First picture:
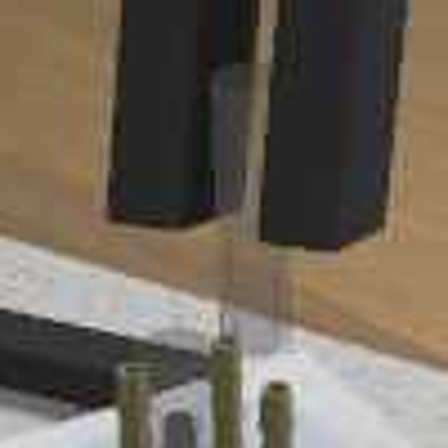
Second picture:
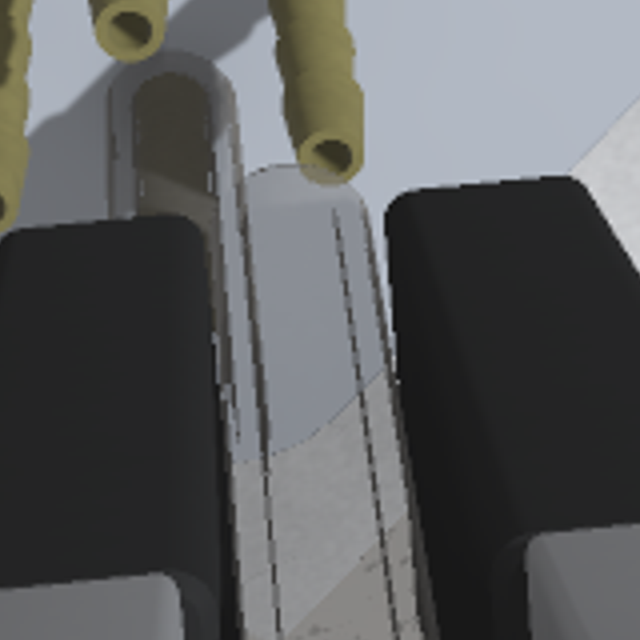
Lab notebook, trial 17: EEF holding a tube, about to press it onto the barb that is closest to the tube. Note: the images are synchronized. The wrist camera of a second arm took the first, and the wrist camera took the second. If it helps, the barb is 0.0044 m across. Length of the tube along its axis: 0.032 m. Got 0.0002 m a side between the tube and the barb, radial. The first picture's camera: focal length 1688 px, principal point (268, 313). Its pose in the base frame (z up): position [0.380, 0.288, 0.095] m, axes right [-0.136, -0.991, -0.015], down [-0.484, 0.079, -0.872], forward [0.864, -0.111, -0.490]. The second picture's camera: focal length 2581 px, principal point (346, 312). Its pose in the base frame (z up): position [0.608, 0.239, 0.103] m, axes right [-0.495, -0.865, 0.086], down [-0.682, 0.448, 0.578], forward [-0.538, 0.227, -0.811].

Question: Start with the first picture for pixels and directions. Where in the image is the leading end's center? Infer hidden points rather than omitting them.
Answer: (254, 340)

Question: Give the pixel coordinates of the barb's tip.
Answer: (276, 388)

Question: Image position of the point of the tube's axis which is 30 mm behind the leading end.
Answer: (248, 93)

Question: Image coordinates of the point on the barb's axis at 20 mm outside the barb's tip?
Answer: (274, 232)

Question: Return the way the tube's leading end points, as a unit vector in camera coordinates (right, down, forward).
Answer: [0.02, 0.87, 0.49]

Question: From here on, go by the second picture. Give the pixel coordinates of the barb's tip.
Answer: (331, 158)

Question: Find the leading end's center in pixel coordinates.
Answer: (290, 228)

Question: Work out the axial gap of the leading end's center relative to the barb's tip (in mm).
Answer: 5.9 mm

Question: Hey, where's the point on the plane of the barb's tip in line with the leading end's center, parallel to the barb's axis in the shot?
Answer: (281, 163)

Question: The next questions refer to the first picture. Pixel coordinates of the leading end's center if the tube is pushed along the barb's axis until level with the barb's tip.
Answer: (255, 385)

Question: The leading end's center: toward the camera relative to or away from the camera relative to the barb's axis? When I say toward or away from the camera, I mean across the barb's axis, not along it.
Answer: Away

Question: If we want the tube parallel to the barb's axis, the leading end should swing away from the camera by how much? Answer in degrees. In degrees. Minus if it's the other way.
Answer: 0
